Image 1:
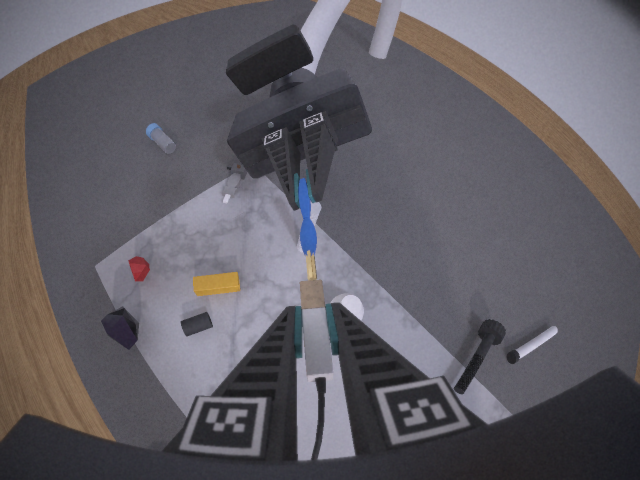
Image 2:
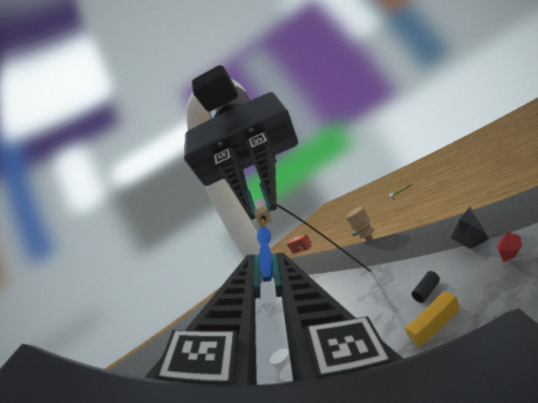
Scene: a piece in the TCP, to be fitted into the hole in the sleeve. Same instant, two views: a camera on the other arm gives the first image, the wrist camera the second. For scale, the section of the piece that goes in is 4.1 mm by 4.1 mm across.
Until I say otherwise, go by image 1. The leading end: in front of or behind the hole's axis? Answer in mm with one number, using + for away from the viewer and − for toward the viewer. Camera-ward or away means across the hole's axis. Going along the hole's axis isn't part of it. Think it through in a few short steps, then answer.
Image 1: leading end at (312, 279), hole at (311, 286)
Image 2: leading end at (262, 221), hole at (263, 218)
Let g be the gap along the axis, d the offset away from image 1's camera, and s the offset to the right in image 1
s ≈ 0.9 mm
In image 1 it looks 2.9 mm out along the axis: 0.84 g - 0.55 d = 2.9
In image 2 it looks 2.3 mm out along the axis: 0.31 g + 0.9 d + 0.32 s = 2.3
Solving: g = 4.0 mm, d = 0.9 mm
Answer: 0.9

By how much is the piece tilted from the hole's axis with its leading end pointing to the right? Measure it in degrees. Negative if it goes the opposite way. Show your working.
Leading end at (312, 279)
50 mm back along its center line: (305, 207)
If it were straight, that would be at (305, 207)
The difference has a component of 0.3 px to the left
At about 1.74 px/mm, that's 0.3 / 1.74 = 0.2 mm
Its back end leans asin(0.2 / 50) = 0° that way
Answer: 0

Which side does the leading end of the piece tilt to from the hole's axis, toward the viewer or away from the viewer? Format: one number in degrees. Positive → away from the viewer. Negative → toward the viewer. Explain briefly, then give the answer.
Leading end at (312, 279)
50 mm back along its center line: (305, 207)
If it were straight, that would be at (305, 207)
The difference has a component of 0.2 px toward the viewer
At about 1.3 px/mm, that's 0.2 / 1.3 = 0.2 mm
Its back end leans asin(0.2 / 50) = 0° that way
Answer: 0
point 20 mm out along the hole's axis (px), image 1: (308, 252)
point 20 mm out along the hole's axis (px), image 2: (264, 227)
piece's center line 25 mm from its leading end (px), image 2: (263, 234)
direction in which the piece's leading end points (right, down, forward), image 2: [-0.05, -0.24, 0.97]
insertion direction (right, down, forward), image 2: [-0.05, -0.25, 0.97]
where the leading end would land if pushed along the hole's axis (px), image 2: (262, 219)
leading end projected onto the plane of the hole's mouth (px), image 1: (313, 286)
